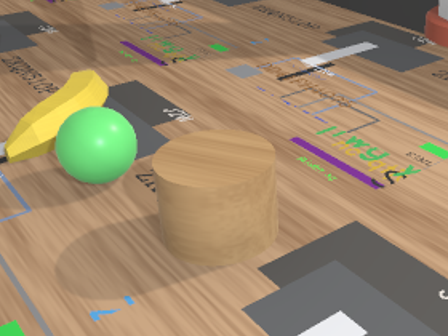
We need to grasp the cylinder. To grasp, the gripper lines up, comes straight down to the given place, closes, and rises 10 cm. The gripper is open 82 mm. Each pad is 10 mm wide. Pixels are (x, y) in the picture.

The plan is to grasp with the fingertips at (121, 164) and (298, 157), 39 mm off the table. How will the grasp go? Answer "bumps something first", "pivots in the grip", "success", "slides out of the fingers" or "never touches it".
success
